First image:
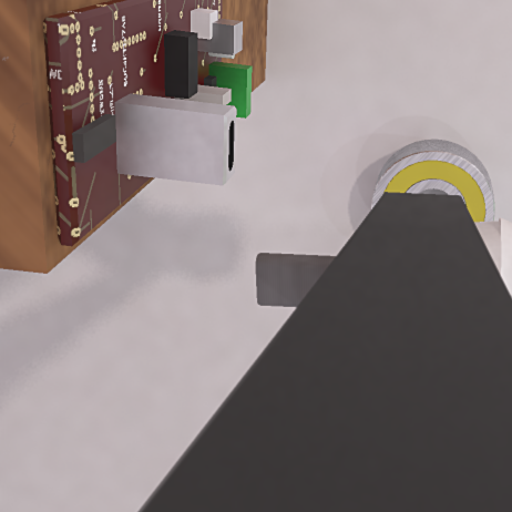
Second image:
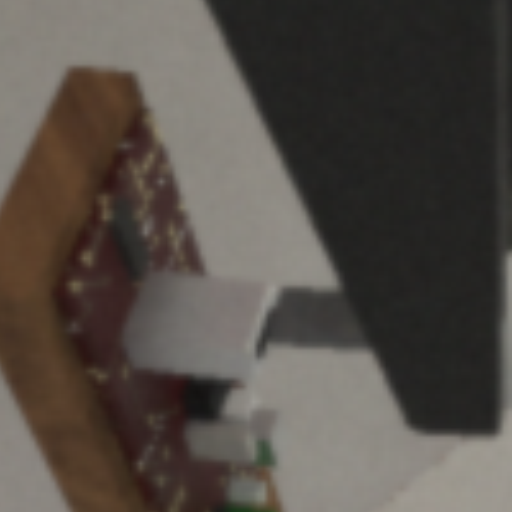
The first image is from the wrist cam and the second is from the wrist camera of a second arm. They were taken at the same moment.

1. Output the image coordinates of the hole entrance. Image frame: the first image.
[231, 145]
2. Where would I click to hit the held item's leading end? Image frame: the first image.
[258, 279]
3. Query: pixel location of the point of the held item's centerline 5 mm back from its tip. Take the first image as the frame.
[295, 280]
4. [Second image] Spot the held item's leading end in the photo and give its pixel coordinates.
[277, 315]
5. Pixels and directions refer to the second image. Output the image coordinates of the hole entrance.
[265, 333]
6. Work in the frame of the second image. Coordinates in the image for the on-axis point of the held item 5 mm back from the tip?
[321, 318]
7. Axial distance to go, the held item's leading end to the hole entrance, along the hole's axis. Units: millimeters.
8.8 mm
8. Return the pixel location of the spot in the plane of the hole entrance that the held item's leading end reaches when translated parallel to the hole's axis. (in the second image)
[200, 306]
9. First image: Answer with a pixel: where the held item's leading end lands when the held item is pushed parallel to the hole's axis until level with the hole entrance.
[192, 271]
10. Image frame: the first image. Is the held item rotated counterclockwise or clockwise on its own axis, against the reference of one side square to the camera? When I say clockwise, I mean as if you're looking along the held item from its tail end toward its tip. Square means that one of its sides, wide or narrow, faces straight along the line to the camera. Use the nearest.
Counterclockwise
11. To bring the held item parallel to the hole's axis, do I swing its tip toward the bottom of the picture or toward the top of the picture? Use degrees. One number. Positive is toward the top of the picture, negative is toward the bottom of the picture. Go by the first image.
4
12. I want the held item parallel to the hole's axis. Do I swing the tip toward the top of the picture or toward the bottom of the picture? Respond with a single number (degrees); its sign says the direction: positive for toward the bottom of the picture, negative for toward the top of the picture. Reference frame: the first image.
-4
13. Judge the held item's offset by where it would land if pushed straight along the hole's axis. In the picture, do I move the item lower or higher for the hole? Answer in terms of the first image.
Move it higher in the picture.
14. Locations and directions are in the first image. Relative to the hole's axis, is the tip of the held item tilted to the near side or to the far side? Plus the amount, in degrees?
Far side, 1°
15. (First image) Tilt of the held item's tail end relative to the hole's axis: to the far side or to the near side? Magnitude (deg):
Near side, 1°
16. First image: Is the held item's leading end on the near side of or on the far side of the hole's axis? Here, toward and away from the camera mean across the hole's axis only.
Near side
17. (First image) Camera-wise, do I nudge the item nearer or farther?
farther
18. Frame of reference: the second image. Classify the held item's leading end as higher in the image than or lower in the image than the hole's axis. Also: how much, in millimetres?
Higher, 2.2 mm
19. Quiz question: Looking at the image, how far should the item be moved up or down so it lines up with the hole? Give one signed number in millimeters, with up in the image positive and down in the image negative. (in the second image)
-2.2 mm
